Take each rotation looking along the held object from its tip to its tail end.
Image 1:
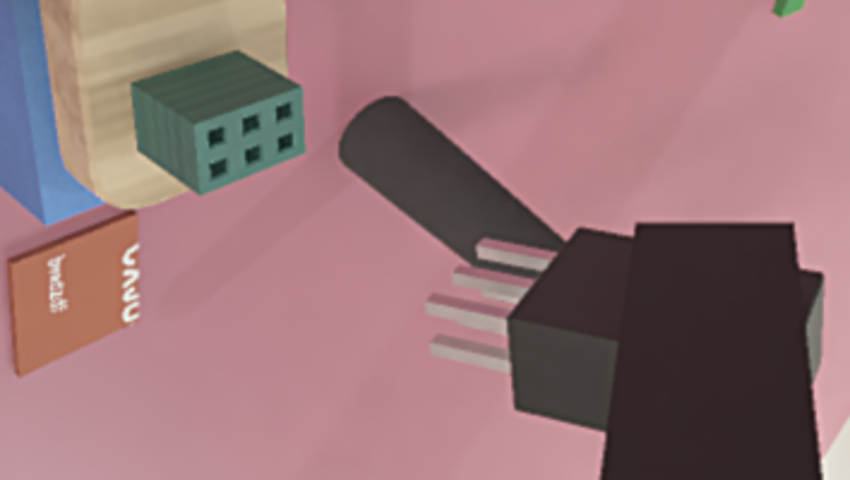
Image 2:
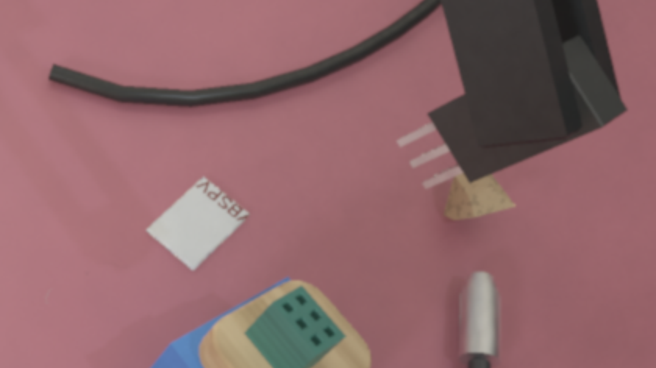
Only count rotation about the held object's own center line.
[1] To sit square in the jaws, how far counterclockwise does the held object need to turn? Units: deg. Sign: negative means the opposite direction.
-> 0

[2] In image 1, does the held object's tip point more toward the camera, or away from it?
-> away
